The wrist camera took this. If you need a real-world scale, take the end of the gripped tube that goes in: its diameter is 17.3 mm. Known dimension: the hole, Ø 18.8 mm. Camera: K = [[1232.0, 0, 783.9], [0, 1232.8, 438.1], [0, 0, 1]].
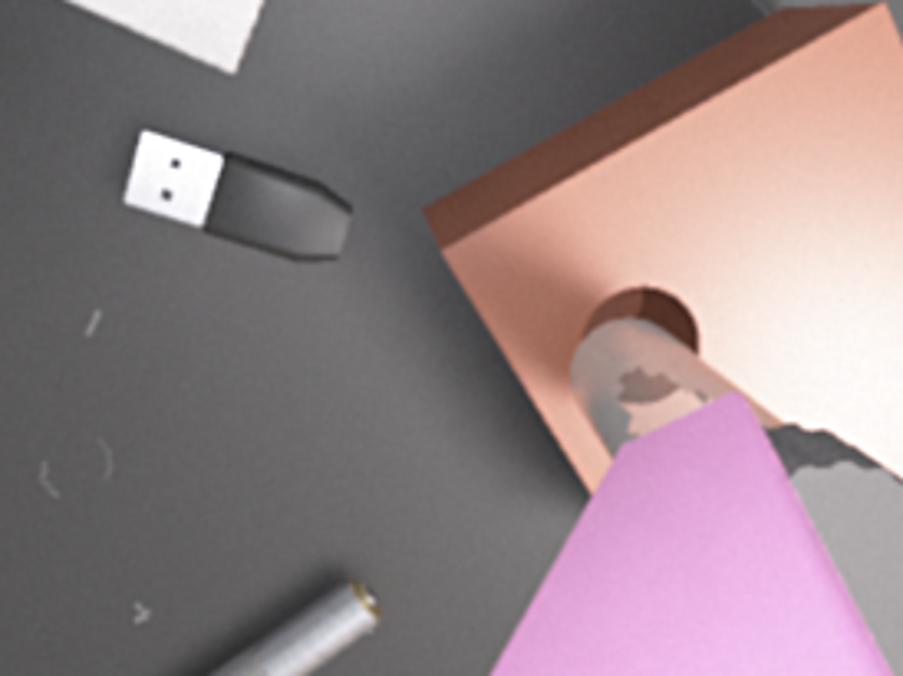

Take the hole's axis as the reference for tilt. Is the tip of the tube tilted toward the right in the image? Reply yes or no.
yes
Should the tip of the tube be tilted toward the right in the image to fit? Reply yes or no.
no
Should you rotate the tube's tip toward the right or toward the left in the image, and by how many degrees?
Toward the left, 2.0°
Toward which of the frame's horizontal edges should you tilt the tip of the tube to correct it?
Toward the top edge
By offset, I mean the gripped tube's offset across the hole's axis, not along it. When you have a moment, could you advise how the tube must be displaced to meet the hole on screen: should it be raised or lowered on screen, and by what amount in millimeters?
Raised, 2 mm
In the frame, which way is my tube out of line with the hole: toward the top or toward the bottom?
bottom
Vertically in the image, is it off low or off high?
Low
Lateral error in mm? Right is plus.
-4 mm
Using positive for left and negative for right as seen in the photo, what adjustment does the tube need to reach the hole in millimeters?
-4 mm
